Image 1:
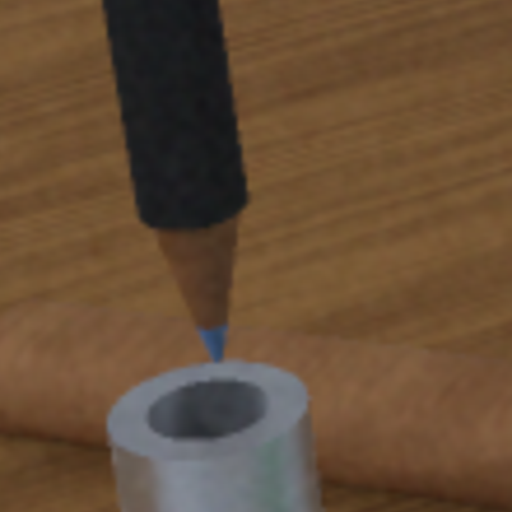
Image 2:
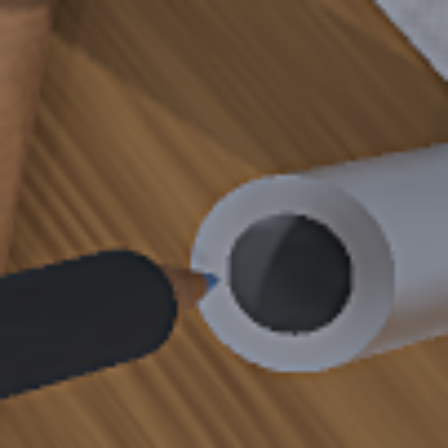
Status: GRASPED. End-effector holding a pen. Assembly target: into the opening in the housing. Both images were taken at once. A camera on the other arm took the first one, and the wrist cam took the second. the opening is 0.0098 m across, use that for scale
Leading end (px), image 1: (217, 359)
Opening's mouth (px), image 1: (208, 409)
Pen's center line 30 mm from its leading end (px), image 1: (162, 15)
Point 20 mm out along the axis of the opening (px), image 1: (176, 181)
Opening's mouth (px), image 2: (289, 274)
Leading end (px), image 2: (213, 279)
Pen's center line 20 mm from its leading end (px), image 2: (76, 316)
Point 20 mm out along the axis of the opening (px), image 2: (153, 306)
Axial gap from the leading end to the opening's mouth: 2 mm
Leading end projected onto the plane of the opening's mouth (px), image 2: (224, 277)
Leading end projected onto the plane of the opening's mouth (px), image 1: (220, 378)
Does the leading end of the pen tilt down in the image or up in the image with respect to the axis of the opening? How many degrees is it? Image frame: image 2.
Up, 1°
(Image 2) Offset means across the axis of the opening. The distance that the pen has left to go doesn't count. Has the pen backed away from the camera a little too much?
Yes
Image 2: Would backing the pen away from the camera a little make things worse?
Yes
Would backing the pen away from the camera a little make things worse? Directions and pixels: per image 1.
Yes
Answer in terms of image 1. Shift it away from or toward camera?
Toward
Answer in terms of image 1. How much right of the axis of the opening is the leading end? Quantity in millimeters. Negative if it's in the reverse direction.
+1
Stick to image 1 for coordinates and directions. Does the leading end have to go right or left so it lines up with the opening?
Left
